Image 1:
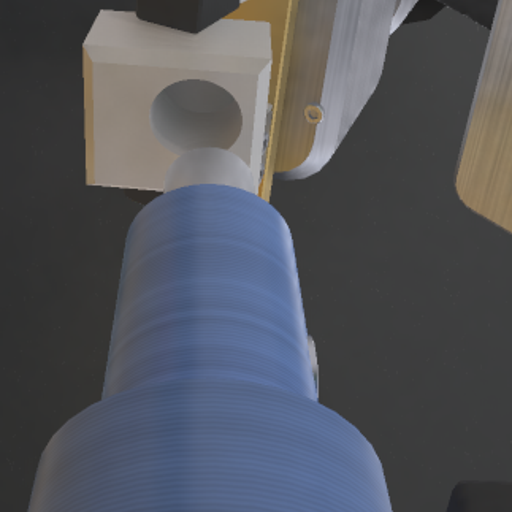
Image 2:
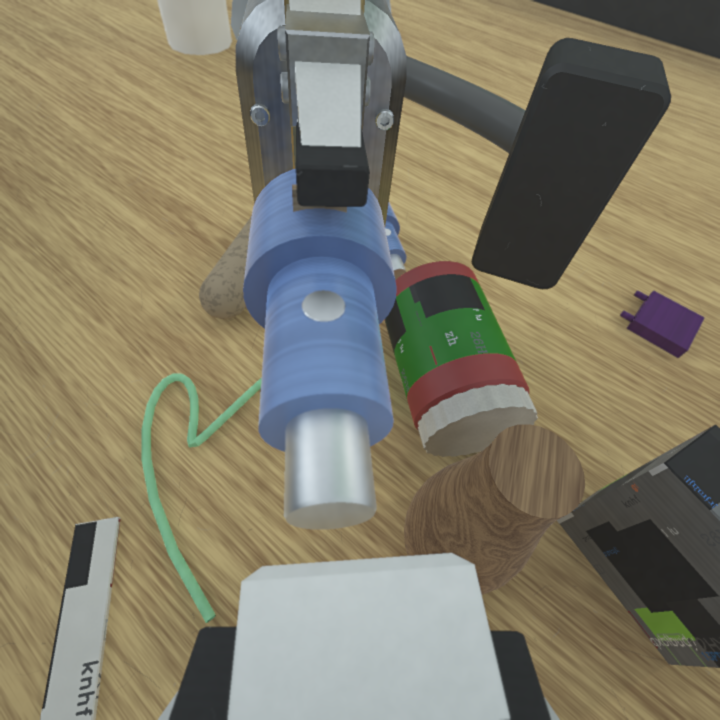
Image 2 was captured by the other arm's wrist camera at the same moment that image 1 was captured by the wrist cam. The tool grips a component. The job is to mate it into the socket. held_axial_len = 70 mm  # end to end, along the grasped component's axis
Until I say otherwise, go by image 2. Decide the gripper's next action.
Swing the component's rear end 4 degrees to the far side, pivoting on its tip. Move the component 5.8 mm right and 3.2 mm to the far side. Then guide it straight in.
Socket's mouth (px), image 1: [195, 120]
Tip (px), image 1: [208, 181]
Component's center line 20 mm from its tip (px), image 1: [209, 282]
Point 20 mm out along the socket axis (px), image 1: [184, 201]
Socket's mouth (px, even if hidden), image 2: [374, 577]
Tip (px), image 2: [330, 516]
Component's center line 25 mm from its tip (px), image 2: [324, 377]
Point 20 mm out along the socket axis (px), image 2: [363, 449]
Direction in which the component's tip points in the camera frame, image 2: [0.09, 0.79, -0.61]
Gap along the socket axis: 7.8 mm
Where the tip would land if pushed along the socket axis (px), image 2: [332, 574]
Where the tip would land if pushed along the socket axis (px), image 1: [211, 152]
